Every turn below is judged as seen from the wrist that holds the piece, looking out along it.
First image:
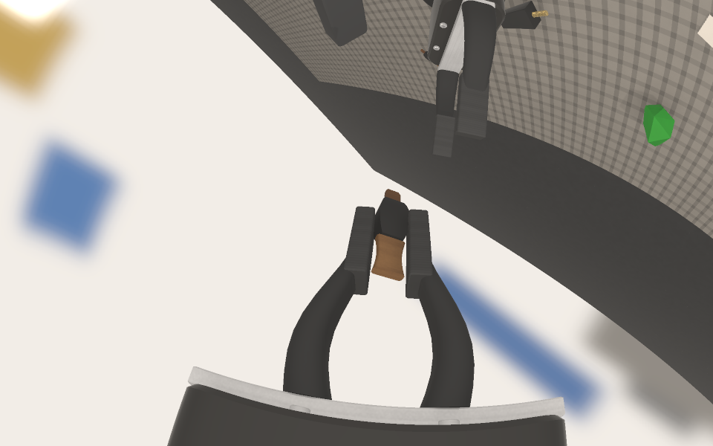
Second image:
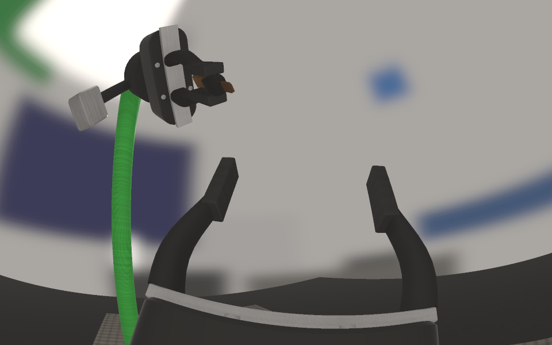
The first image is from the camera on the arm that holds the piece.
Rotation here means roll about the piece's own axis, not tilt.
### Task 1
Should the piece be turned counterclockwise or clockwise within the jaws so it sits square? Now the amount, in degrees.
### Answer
counterclockwise, 20 deg

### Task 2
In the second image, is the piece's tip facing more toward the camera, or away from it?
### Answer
toward

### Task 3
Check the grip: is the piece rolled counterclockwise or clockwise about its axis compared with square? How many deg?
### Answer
clockwise, 20 deg
